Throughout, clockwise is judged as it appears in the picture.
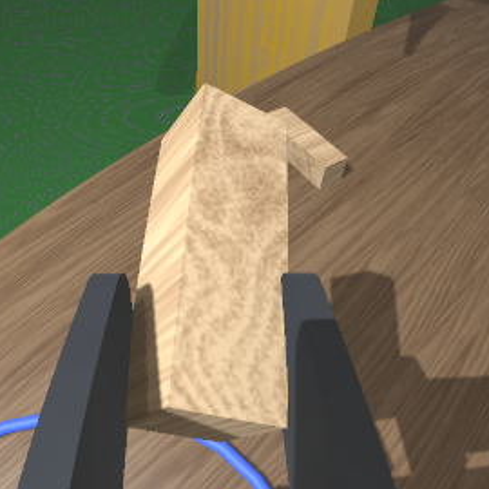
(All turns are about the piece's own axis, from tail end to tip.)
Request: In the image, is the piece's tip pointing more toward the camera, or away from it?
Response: away
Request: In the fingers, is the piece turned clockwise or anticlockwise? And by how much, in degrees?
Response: 29.0 deg clockwise
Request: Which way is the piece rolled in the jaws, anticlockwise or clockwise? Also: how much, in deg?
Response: 29.0 deg clockwise
